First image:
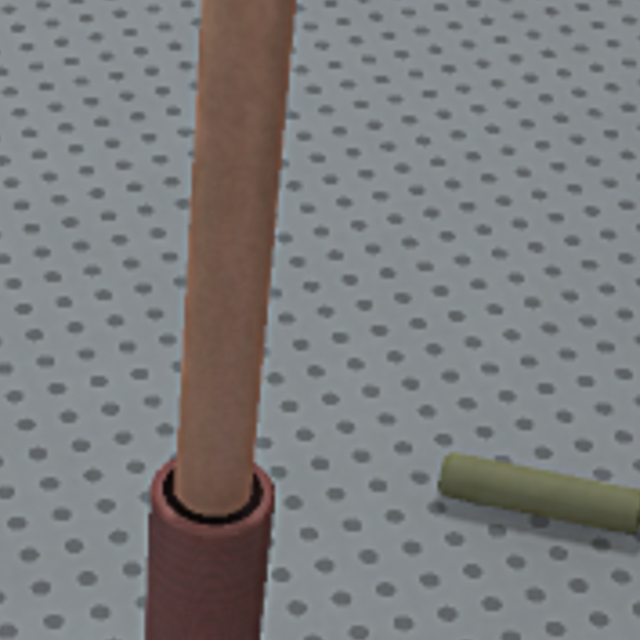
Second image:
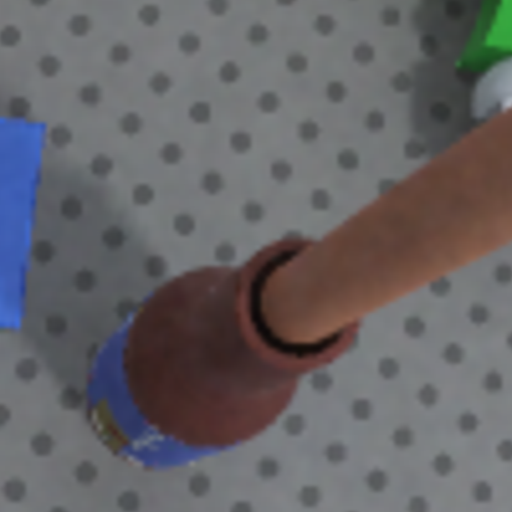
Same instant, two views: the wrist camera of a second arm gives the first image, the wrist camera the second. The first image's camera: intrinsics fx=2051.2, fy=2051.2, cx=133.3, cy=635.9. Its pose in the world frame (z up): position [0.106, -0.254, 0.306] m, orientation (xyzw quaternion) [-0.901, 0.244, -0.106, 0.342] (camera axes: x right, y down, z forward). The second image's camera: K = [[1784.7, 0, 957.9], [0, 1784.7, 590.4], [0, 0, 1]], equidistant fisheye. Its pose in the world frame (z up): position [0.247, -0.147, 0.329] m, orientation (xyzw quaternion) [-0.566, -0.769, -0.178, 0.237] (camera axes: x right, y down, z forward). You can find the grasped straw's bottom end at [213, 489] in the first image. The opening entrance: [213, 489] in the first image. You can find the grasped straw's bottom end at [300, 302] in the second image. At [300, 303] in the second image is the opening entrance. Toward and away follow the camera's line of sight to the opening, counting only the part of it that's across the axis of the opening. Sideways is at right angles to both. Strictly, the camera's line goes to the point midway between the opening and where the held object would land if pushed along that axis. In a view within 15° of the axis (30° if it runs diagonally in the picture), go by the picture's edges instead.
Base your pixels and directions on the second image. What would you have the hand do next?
It's lined up and straight, so guide it straight in.
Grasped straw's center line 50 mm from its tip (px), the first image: [240, 119]
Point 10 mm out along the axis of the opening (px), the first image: [217, 425]
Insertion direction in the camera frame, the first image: [-0.02, 0.67, 0.74]
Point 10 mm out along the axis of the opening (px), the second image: [322, 289]
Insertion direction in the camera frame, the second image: [-0.57, -0.01, 0.82]
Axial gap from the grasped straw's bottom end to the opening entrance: 0 mm
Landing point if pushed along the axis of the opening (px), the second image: [300, 303]
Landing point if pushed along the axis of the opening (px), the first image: [213, 489]
